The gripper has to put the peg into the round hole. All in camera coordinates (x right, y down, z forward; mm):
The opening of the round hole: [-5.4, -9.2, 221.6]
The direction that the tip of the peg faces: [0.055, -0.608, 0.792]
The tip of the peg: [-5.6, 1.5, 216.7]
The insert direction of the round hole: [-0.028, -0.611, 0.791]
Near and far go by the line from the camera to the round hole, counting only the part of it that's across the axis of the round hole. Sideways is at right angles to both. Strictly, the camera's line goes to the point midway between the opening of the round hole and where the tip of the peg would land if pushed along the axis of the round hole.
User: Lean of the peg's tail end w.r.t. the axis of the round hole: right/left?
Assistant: Left

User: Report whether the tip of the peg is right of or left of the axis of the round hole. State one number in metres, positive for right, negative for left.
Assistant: -0.0005

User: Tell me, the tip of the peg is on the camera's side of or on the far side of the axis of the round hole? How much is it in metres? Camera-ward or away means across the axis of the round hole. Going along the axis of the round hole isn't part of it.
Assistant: 0.0054 m to the far side
